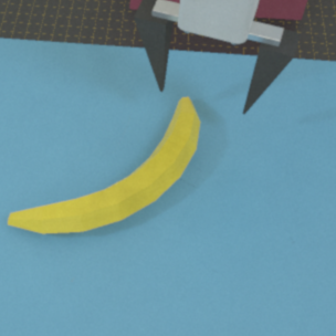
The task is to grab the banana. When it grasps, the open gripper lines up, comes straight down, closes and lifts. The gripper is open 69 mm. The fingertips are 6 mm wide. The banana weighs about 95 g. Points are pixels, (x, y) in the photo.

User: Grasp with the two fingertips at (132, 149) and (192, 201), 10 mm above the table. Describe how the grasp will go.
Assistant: It's held firmly, and lifts cleanly.
